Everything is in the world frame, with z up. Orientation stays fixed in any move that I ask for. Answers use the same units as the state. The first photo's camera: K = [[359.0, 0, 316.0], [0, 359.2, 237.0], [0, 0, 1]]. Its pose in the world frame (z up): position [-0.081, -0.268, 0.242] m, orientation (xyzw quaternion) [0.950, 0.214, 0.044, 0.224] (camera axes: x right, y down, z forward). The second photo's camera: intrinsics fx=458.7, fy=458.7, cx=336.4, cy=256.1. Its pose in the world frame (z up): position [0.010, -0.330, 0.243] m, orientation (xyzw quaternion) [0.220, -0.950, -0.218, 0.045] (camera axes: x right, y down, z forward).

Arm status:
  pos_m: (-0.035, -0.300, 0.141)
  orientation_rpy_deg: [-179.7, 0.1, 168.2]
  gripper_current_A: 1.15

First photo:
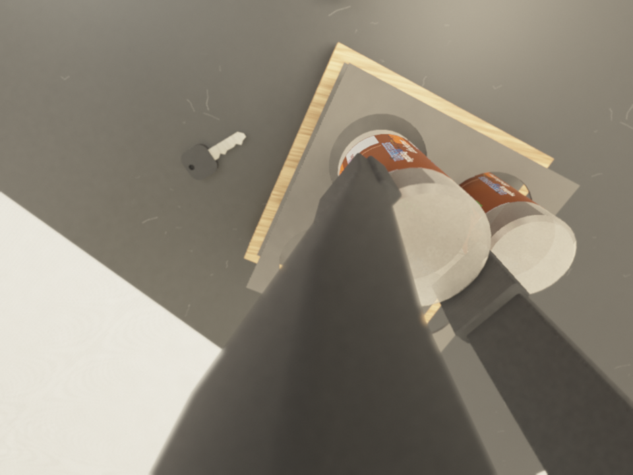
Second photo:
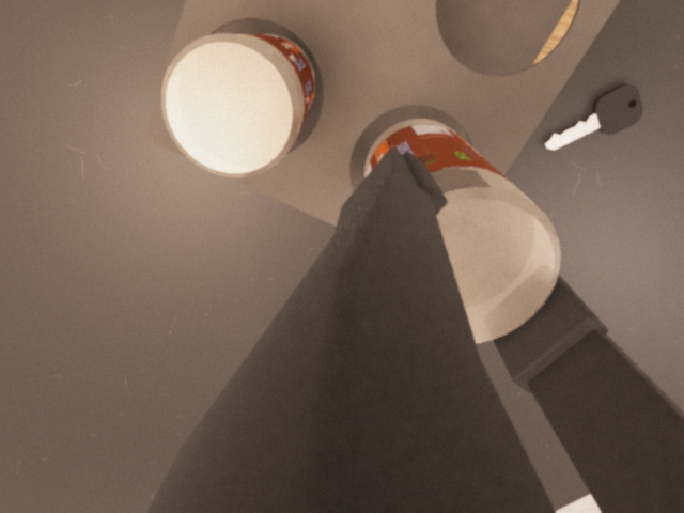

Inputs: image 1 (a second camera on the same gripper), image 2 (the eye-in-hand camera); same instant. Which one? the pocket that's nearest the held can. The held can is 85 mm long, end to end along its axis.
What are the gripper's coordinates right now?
(-0.035, -0.300, 0.141)

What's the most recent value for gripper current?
1.15 A

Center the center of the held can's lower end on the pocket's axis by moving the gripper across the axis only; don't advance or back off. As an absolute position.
(-0.035, -0.299, 0.141)
